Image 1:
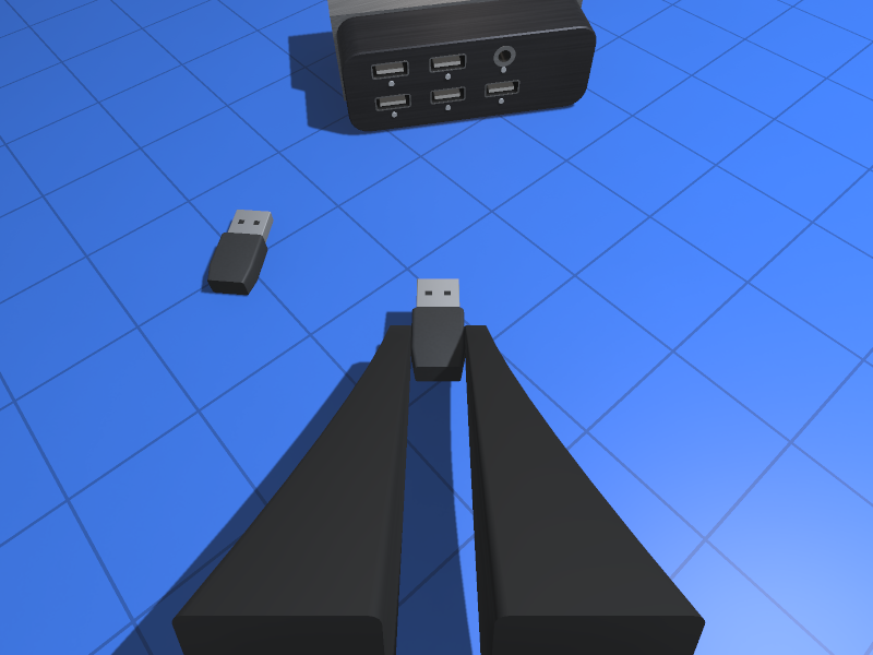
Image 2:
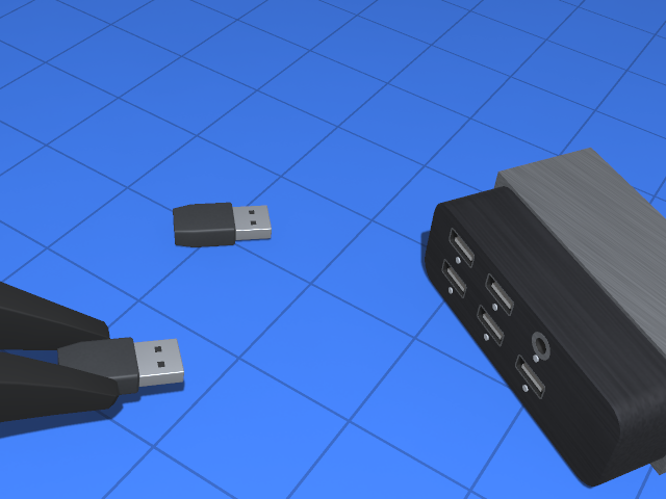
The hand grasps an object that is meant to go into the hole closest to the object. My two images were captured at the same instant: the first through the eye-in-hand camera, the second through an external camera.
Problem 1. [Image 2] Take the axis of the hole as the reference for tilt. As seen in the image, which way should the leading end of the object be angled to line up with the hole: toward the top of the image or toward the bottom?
top
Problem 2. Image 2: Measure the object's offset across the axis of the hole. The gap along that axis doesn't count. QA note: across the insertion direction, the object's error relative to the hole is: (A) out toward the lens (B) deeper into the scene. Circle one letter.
A
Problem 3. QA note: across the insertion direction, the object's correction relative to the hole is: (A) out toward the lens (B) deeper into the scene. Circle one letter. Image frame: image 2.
B
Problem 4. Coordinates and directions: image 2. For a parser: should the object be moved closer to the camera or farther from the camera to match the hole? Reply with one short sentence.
It should be moved farther from the camera.
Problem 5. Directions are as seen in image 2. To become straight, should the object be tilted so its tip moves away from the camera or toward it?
It should be tilted so its tip moves away from the camera.
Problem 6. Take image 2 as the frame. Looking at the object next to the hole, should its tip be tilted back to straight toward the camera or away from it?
Its tip should be tilted back away from the camera.
